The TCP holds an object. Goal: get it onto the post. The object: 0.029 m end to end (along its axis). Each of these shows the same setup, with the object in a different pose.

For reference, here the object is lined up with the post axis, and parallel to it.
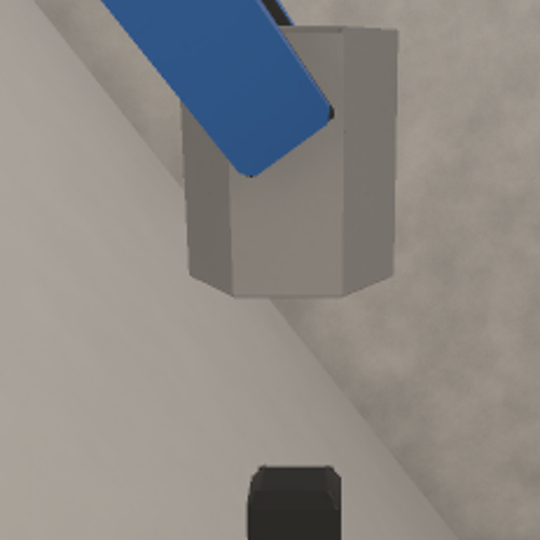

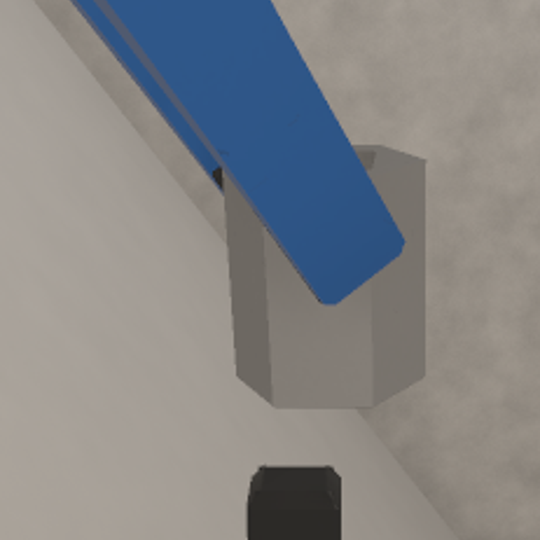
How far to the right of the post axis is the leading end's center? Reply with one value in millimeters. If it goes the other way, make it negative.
+5.0
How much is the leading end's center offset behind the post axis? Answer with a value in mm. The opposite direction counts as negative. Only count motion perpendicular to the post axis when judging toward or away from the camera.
+6.8
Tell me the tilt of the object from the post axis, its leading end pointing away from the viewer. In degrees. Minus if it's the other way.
+3
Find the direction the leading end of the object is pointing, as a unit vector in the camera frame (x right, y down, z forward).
[0.03, 0.89, 0.45]

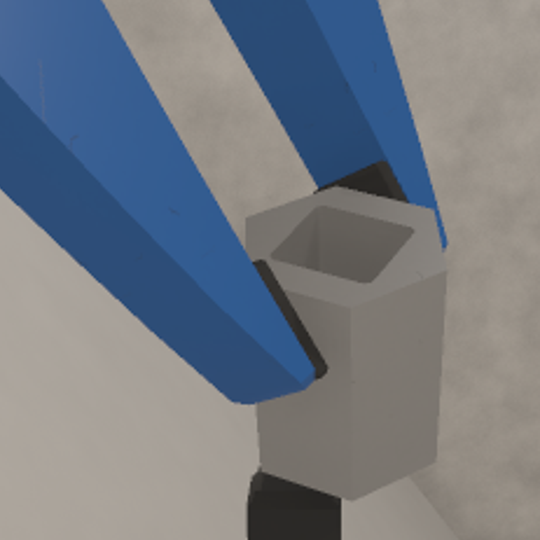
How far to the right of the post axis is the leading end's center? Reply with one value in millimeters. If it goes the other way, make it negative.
+6.9
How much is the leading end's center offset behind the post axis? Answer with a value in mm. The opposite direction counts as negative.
-2.7
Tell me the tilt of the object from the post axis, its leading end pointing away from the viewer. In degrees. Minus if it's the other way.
+20
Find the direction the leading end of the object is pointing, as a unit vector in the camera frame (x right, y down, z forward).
[0.01, 0.71, 0.70]

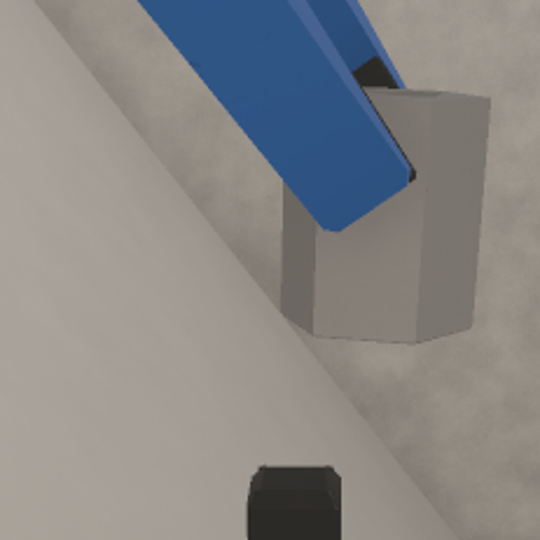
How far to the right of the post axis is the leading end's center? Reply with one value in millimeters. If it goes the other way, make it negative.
+11.0
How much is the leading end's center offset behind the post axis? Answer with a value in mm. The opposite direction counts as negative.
+6.3
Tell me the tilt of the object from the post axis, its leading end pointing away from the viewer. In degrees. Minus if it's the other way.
-2
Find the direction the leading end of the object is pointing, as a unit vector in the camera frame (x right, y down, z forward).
[-0.04, 0.93, 0.38]

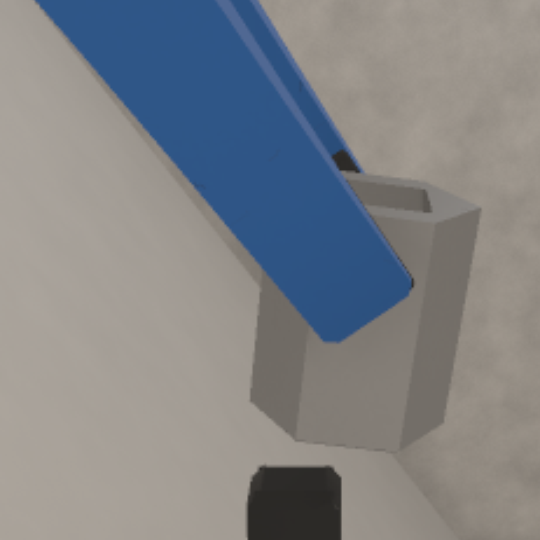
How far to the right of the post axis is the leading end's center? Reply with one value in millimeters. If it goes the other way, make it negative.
+7.1
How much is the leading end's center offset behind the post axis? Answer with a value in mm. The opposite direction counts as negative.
-0.2
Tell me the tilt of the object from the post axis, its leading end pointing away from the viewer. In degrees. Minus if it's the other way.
+3
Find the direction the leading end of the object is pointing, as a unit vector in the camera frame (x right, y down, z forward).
[-0.12, 0.88, 0.46]

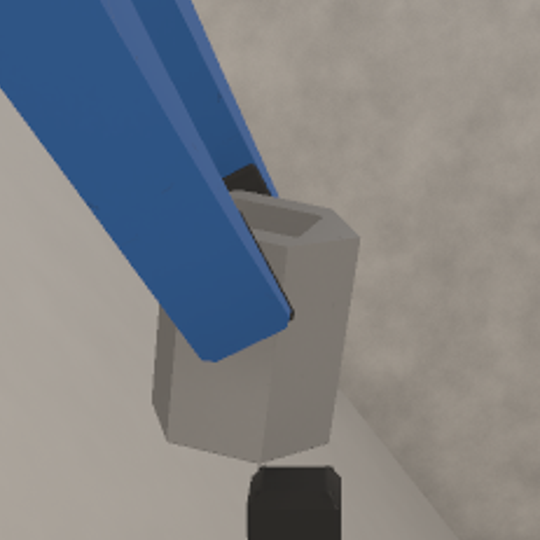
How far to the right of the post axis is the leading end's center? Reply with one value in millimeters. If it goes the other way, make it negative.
-7.5
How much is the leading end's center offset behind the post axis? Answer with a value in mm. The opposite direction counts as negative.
+7.2
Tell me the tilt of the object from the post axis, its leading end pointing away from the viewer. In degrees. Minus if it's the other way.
+4
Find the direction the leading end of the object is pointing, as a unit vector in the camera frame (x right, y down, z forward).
[-0.14, 0.87, 0.46]

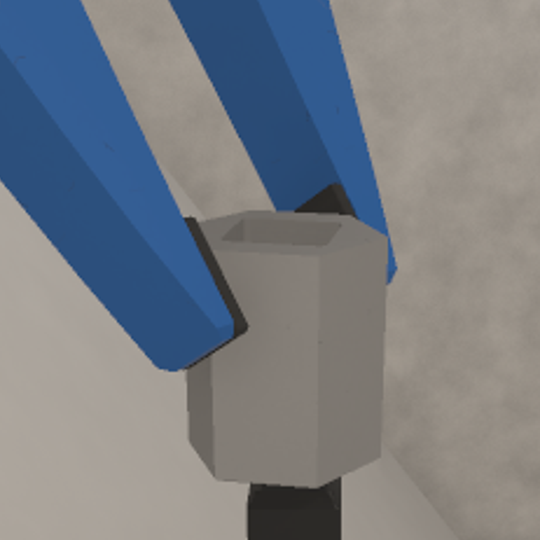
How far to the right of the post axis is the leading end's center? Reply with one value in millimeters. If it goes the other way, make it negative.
-1.4
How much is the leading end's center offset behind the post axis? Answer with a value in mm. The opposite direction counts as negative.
-2.2
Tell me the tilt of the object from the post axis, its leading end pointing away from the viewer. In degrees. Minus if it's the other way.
+2
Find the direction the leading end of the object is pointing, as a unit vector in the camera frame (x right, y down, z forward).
[-0.02, 0.90, 0.44]

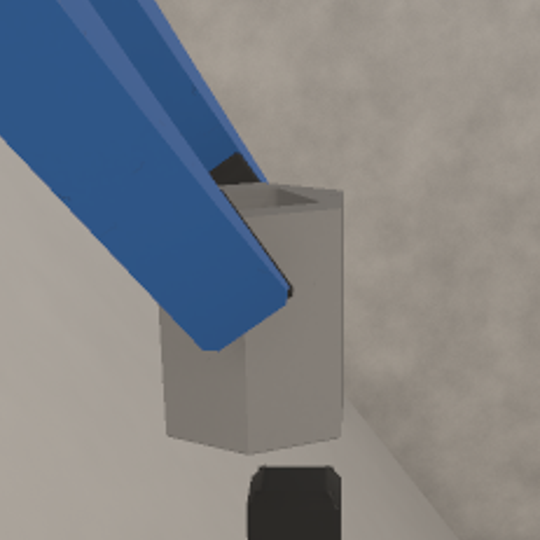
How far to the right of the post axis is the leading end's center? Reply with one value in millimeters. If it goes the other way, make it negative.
-4.8
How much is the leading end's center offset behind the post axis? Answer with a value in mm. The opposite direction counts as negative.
+0.5
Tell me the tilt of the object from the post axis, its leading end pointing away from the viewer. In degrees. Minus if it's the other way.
0
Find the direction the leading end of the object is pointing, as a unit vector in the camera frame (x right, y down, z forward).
[0.00, 0.91, 0.41]
